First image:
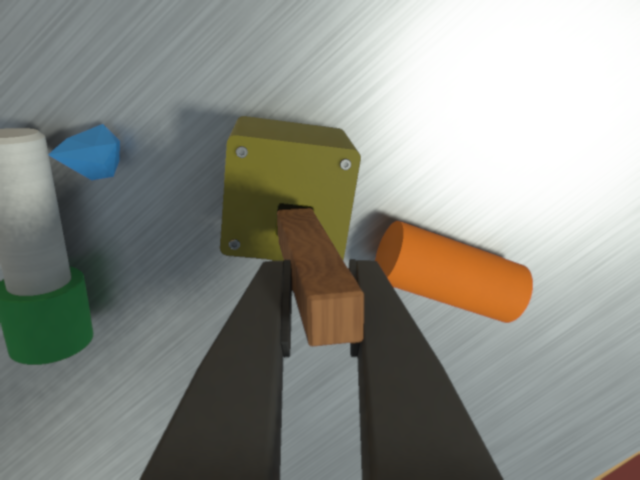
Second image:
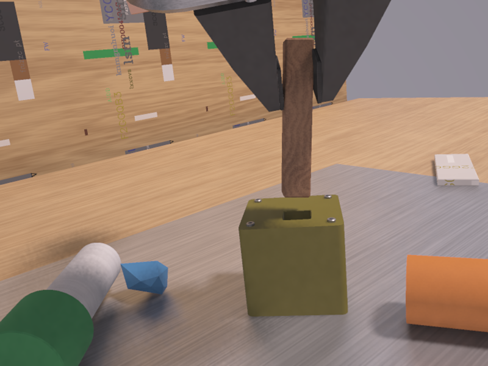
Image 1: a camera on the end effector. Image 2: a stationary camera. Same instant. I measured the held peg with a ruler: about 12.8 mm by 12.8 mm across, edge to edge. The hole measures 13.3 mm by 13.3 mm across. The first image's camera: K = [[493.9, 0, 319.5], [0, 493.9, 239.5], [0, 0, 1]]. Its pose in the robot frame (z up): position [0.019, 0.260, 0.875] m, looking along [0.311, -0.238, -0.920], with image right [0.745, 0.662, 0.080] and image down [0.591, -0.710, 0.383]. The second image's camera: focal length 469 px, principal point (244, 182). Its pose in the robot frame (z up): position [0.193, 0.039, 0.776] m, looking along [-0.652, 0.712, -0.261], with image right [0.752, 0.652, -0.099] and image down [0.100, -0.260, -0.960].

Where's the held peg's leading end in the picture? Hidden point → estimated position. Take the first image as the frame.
(295, 226)
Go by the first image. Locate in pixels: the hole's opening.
(294, 221)
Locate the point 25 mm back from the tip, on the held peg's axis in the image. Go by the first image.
(305, 249)
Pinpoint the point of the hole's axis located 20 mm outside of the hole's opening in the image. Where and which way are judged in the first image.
(296, 241)
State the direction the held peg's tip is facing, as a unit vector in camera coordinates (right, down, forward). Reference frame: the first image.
[-0.17, -0.32, 0.93]
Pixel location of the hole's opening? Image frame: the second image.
(297, 214)
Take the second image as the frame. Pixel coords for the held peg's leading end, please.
(295, 195)
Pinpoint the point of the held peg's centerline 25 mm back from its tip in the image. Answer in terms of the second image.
(296, 143)
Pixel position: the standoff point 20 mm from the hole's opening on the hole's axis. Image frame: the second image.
(294, 175)
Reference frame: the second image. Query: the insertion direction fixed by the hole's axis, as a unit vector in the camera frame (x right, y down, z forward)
[0.10, 0.96, 0.26]
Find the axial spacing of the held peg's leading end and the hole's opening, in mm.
9.5
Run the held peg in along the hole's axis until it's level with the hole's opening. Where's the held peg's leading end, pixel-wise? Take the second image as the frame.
(296, 213)
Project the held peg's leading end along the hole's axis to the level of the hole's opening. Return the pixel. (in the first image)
(294, 217)
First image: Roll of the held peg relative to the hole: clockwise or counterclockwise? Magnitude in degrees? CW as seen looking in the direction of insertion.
8° counterclockwise
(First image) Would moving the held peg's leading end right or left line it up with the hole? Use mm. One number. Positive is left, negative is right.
0.3
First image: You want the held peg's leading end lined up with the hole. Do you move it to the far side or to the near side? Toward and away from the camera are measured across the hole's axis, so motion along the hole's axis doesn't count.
Far side
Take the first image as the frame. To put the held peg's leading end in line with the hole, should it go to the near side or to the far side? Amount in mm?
1.8 mm to the far side
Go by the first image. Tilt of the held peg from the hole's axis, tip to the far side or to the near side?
Far side
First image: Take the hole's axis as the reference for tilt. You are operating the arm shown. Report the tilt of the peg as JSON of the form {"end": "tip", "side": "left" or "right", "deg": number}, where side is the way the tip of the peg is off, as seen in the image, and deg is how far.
{"end": "tip", "side": "left", "deg": 6}
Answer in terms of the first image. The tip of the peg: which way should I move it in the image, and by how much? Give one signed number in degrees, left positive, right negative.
-6°
